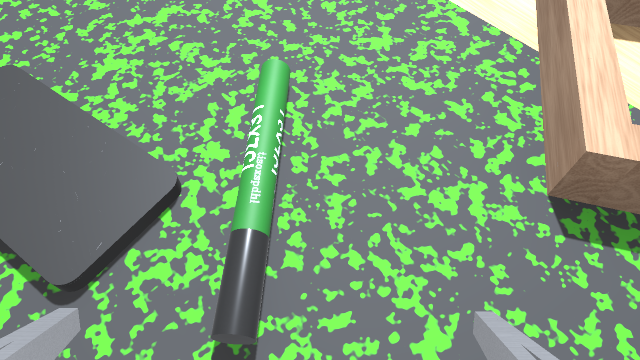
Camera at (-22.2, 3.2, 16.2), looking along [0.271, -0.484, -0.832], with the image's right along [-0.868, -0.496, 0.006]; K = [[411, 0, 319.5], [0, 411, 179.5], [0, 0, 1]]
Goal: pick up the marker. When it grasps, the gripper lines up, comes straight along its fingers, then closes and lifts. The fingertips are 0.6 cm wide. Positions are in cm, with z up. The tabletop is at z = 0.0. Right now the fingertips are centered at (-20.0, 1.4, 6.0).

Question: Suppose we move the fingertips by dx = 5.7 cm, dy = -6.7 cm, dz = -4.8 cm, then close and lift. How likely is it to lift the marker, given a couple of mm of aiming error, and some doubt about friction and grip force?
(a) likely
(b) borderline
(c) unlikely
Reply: a

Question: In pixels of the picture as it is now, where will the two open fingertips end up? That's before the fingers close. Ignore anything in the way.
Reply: (155, 154) and (364, 156)

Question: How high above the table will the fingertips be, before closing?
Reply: 1.2 cm

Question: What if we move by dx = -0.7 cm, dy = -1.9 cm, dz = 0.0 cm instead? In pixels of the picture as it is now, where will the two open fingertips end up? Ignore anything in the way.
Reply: (156, 266) and (523, 270)
